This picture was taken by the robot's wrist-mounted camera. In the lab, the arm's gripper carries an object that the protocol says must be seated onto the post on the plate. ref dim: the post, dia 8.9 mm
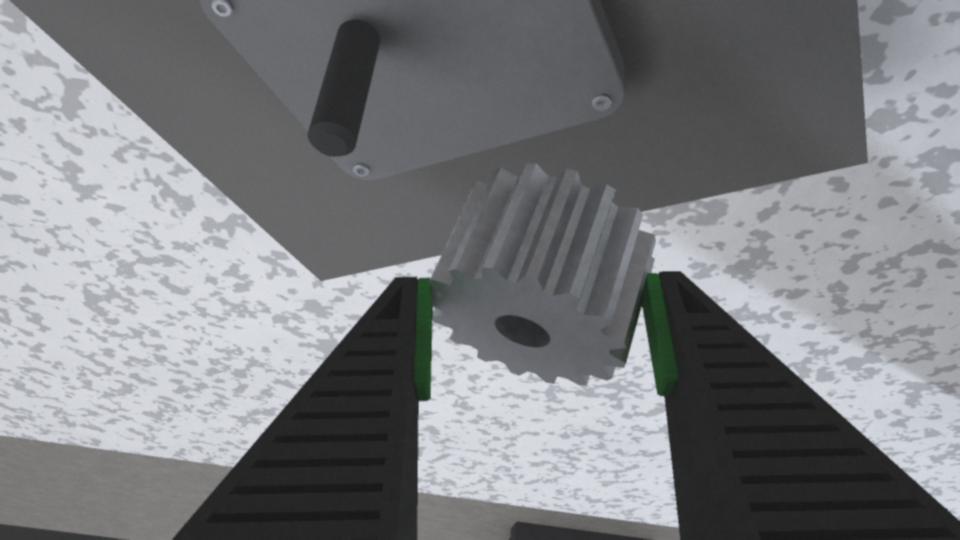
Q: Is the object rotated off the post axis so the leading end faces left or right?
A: Right

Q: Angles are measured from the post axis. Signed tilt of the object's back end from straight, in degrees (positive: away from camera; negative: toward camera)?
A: +4.1°

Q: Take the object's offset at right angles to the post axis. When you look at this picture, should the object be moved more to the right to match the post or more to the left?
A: left

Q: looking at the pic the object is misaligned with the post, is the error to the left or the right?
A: to the right
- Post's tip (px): (330, 145)
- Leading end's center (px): (558, 232)
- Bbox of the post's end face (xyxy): [314, 133, 346, 156]
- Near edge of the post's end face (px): (329, 134)
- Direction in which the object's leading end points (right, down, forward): [0.34, -0.79, 0.51]
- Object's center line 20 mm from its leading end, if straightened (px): (556, 333)
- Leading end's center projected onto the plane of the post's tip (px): (560, 168)
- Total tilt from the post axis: 15.5 degrees
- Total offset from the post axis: 42.2 mm
